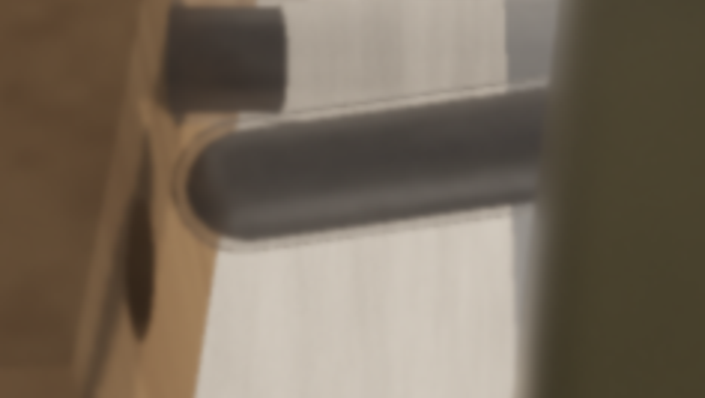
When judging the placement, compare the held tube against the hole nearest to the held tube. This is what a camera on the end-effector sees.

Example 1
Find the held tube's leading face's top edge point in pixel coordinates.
(170, 165)

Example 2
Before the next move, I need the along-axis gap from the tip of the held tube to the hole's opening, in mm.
2

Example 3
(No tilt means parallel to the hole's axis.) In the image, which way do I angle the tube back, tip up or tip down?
Tip up

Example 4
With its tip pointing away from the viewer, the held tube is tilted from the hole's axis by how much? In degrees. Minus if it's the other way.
-2

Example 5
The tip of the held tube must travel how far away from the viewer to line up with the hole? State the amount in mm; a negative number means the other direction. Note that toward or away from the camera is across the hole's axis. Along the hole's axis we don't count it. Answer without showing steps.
-2

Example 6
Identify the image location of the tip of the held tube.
(174, 195)

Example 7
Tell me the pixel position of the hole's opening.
(141, 270)

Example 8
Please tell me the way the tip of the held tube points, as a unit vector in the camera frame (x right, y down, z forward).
[-0.99, 0.14, -0.03]

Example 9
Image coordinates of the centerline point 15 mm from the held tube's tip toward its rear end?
(423, 160)

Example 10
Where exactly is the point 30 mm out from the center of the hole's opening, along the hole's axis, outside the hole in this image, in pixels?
(648, 266)

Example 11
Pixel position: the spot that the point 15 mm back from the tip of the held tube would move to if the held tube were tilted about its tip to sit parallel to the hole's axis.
(425, 193)

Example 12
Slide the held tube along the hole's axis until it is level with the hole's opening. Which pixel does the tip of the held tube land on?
(146, 196)

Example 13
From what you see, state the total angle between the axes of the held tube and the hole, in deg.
8
